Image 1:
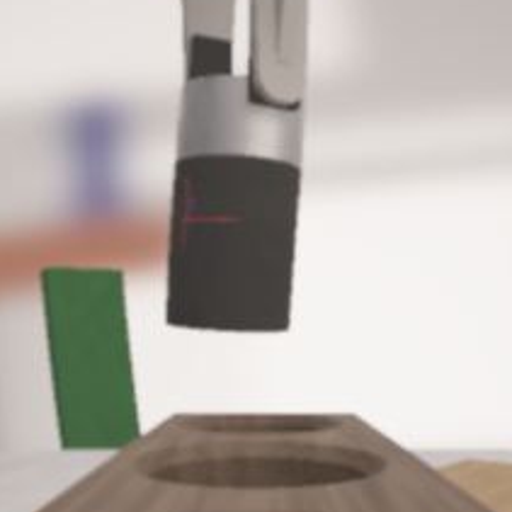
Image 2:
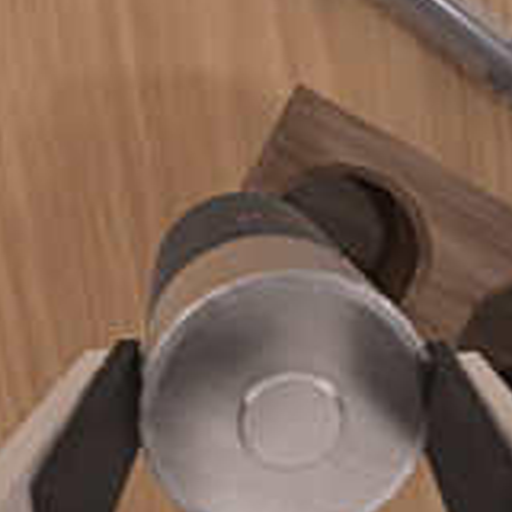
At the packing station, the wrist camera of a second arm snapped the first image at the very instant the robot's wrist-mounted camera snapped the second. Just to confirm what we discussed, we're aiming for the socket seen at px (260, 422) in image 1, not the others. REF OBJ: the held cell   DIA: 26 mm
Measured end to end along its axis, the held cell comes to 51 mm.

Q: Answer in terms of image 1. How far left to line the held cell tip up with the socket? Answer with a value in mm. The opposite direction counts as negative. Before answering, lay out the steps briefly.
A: Tip at (227, 327), socket at (260, 422)
Gap along the axis ≈ 18.2 mm
Pushed straight in, it lands at (227, 414)
Its miss has a component of 32.2 px left
Scale that way ≈ 5.06 px/mm
Offset = 32.2 / 5.06 = 6.4 mm
Final answer: -6.4
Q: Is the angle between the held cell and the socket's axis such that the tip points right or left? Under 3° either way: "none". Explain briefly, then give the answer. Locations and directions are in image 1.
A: Tip at (227, 327)
50 mm back along its center line: (243, 93)
If it were straight, that would be at (228, 102)
The difference has a component of 15.5 px right
At about 4.79 px/mm, that's 15.5 / 4.79 = 3.2 mm
Its rear end leans asin(3.2 / 50) = 4° that way, so its tip points left
Final answer: left
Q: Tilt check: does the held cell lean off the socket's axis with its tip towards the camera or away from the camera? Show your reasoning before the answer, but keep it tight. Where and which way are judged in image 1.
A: If it were straight, the held cell would be seen about 92° from end-on
It's seen about 86° from end-on
Its rear end leans 92 - 86 = 6° towards the camera, so its tip points away from the camera
Final answer: away
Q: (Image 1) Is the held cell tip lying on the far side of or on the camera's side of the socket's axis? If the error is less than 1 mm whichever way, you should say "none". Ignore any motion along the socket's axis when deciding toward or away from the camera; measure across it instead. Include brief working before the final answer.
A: Image 1: tip at (227, 327), socket at (260, 422)
Image 2: tip at (242, 280), socket at (339, 257)
Let g be the gap along the axis, d the offset away from image 1's camera, and s the offset to the right in image 1
s ≈ -6.4 mm
In image 1 it looks 19.6 mm out along the axis: 0.99 g + 0.12 d = 19.6
In image 2 it looks -1.0 mm out along the axis: 0.23 g - 0.69 d - 0.69 s = -1.0
Solving: g = 18.1 mm, d = 13.9 mm
Final answer: far side
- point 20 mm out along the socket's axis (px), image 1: (260, 314)
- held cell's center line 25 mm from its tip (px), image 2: (260, 332)
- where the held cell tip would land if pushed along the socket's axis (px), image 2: (247, 253)
